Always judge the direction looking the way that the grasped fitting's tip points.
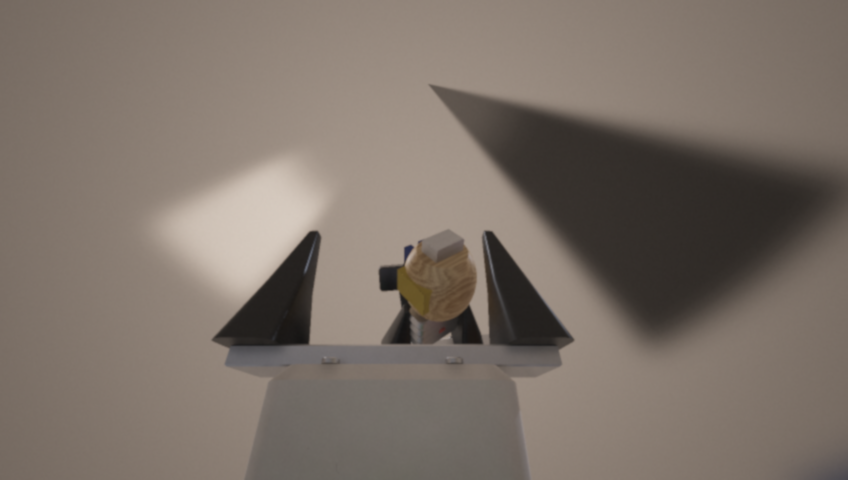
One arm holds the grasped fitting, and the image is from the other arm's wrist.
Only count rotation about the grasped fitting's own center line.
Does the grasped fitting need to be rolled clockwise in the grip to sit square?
No
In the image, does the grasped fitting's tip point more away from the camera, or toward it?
Toward
